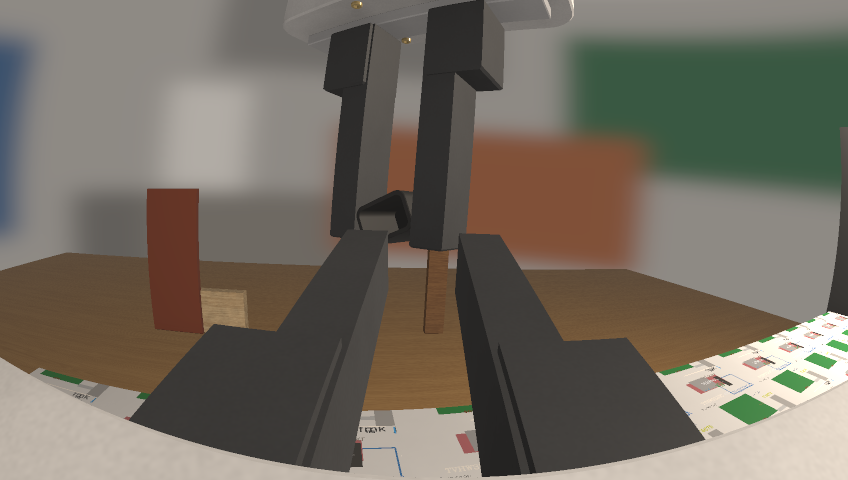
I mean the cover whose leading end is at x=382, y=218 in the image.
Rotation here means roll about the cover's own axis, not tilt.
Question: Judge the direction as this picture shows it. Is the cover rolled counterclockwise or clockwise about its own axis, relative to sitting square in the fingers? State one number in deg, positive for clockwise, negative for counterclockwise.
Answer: -24
